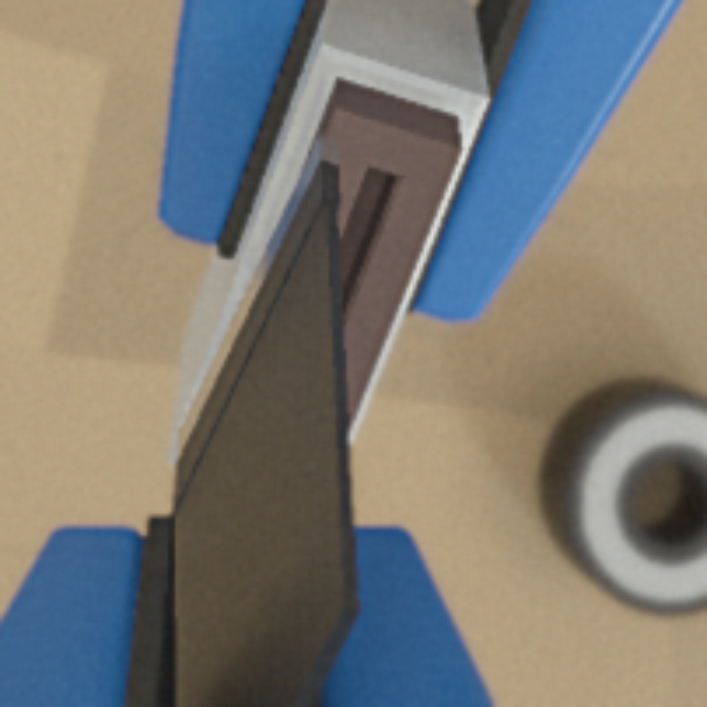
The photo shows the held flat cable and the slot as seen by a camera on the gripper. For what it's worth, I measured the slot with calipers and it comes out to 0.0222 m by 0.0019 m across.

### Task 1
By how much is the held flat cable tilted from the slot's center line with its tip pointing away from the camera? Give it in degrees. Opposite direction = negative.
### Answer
3

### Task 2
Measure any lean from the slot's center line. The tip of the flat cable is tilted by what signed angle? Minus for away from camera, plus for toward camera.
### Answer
-3°

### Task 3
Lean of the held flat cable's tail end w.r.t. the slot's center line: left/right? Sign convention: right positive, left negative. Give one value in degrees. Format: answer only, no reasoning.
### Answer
1

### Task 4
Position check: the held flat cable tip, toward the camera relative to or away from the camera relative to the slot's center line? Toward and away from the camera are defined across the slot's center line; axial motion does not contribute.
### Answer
toward

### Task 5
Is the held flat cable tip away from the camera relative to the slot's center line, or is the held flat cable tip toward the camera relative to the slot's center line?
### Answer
toward

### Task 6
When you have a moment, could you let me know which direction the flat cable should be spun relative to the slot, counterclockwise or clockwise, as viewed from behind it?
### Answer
Counterclockwise

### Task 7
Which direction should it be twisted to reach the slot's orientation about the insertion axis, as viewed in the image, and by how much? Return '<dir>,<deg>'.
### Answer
counterclockwise,5

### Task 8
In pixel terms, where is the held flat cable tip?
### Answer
(256, 289)

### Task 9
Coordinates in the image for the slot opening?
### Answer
(322, 328)

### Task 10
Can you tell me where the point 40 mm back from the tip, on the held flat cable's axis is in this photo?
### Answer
(243, 679)

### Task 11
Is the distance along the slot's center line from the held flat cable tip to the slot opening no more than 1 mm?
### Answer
yes

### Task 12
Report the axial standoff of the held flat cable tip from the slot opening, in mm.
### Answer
0.8 mm

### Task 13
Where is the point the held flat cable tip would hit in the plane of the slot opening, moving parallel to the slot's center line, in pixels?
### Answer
(256, 283)

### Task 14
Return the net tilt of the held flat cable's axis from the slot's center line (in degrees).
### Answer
4 deg
